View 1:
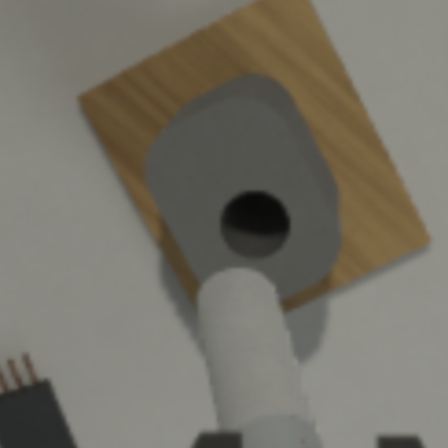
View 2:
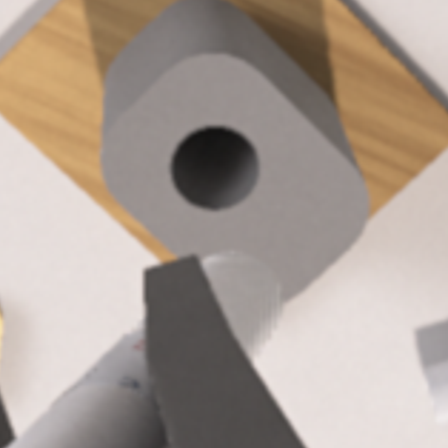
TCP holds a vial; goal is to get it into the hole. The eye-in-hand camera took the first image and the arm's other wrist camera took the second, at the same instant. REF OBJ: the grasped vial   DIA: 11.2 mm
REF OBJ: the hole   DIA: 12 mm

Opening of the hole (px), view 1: (255, 224)
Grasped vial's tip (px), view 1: (235, 300)
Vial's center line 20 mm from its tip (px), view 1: (255, 382)
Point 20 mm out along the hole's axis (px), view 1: (247, 255)
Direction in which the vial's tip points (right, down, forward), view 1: [-0.24, -0.57, 0.79]
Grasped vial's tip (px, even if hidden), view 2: (234, 300)
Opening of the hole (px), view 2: (215, 168)
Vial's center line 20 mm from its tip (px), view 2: (194, 347)
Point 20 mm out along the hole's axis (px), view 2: (222, 221)
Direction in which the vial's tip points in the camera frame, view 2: [0.18, -0.19, 0.96]
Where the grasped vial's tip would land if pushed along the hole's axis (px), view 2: (215, 168)
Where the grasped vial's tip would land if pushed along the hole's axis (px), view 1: (255, 224)
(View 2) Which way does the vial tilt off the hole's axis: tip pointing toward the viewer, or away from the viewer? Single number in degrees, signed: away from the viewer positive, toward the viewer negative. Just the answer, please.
12
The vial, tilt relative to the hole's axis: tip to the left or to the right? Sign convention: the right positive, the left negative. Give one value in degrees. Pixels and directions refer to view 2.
13
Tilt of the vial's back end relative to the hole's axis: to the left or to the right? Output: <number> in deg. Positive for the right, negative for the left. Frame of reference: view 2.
-13
